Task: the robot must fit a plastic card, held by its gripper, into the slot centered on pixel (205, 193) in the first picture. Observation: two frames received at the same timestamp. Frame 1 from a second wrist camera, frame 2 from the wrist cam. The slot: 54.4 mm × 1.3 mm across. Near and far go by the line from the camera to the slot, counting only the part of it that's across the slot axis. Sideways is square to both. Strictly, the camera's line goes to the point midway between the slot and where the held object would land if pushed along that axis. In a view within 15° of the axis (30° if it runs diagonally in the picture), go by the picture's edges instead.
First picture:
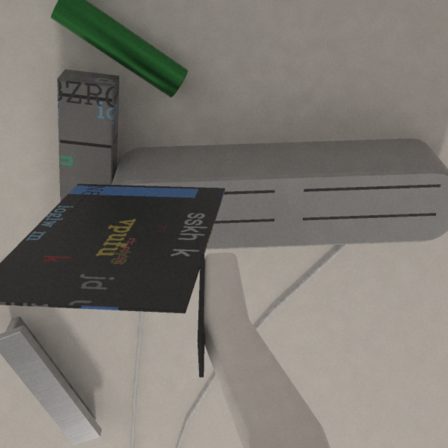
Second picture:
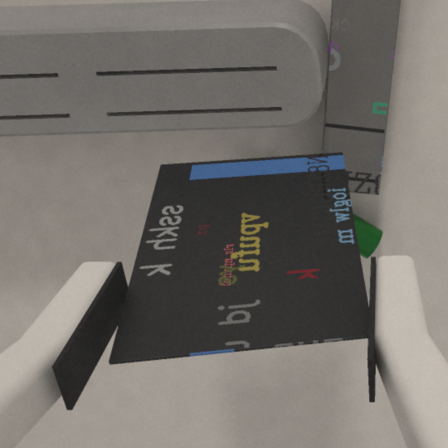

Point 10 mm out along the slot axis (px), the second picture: (187, 122)
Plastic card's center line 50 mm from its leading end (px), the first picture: (113, 244)
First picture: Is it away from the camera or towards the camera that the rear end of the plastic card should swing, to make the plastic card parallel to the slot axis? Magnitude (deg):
Away, 4°
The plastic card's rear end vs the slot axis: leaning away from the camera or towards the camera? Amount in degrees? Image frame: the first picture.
Towards, 4°
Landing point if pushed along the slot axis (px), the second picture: (260, 141)
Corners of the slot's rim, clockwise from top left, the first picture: (138, 194), (272, 190), (272, 192), (139, 197)
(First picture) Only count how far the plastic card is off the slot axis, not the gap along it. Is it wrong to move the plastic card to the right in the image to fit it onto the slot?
No
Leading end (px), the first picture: (151, 186)
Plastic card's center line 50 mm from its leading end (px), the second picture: (249, 252)
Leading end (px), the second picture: (253, 159)
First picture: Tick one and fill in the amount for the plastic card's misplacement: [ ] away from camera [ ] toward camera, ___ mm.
Toward camera, 6.9 mm
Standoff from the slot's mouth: 15.0 mm
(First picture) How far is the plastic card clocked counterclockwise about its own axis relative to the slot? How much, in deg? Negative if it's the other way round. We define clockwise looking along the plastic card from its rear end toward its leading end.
-1
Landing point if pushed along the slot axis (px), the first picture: (154, 170)
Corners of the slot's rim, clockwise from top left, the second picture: (109, 112), (278, 106), (278, 110), (110, 116)
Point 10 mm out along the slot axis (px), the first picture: (205, 204)
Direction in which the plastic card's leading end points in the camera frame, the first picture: [0.09, -0.45, 0.89]
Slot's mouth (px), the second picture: (194, 111)
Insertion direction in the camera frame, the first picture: [-0.04, -0.53, 0.85]
